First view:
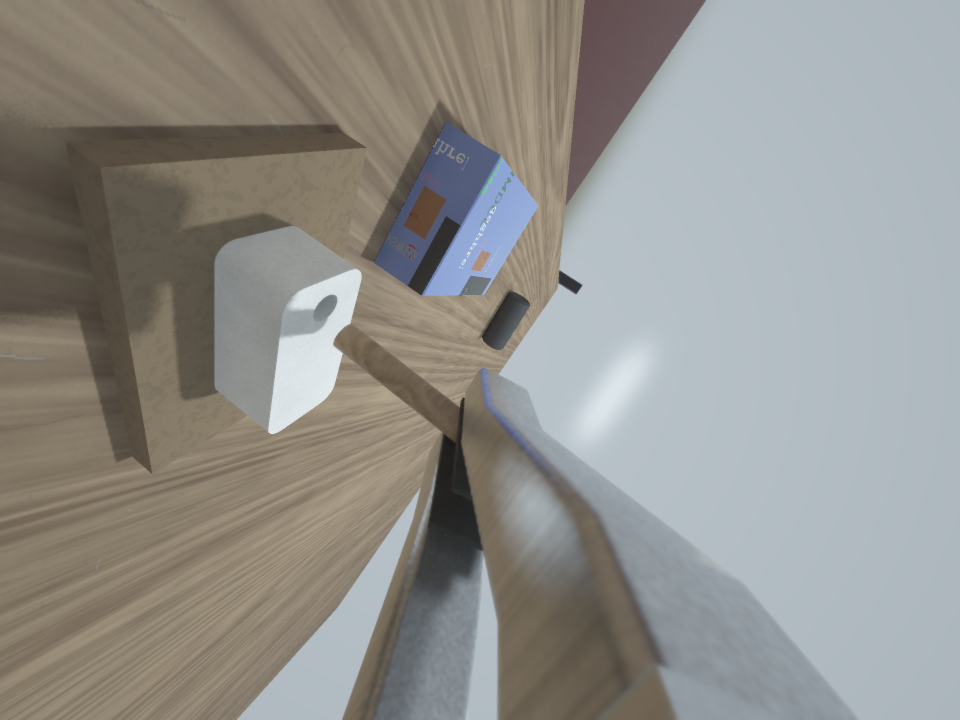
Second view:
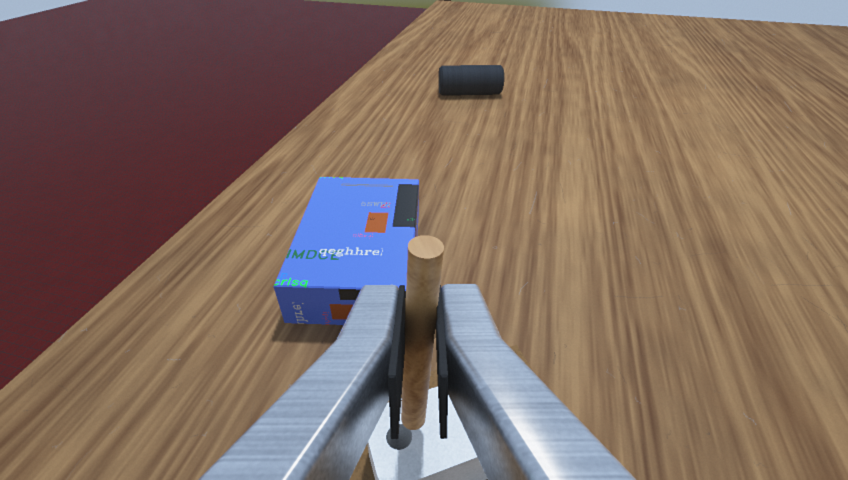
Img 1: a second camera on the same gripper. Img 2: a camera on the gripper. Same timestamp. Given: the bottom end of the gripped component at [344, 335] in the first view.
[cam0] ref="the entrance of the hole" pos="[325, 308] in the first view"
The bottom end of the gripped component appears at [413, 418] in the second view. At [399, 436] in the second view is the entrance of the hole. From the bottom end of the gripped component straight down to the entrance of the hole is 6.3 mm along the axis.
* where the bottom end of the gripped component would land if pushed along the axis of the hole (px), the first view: [325, 321]
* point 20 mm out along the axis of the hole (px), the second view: [397, 401]

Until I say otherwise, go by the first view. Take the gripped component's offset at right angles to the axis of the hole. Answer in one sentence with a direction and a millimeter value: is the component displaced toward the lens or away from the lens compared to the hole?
It is displaced 4.1 mm away from the lens.

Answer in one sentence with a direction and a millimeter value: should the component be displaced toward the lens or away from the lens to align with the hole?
It should be displaced 4.1 mm toward the lens.

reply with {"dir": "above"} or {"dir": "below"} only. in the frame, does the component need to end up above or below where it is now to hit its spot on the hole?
{"dir": "above"}

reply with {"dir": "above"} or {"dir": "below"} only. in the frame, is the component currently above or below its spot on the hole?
{"dir": "below"}
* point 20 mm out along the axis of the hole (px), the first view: [388, 354]
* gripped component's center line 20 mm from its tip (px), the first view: [405, 383]
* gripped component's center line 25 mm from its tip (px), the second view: [417, 368]

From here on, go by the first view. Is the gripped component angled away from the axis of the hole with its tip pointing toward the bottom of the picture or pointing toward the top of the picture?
up

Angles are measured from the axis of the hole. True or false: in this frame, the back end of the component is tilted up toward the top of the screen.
False

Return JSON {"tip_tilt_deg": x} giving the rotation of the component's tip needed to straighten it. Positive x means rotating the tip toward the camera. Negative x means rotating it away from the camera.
{"tip_tilt_deg": -2}

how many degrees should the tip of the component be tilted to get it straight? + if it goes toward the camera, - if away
-2°
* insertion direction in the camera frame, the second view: [-0.01, 0.77, 0.64]
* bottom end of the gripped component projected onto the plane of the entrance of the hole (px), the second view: [413, 428]
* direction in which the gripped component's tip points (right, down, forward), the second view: [-0.05, 0.78, 0.62]
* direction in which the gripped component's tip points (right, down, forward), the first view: [-0.79, -0.60, 0.12]

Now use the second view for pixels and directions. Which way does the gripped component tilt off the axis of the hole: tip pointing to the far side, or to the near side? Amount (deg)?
1° to the near side

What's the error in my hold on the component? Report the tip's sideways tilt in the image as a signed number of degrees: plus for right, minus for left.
-3°

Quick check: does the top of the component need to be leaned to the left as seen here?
Yes.
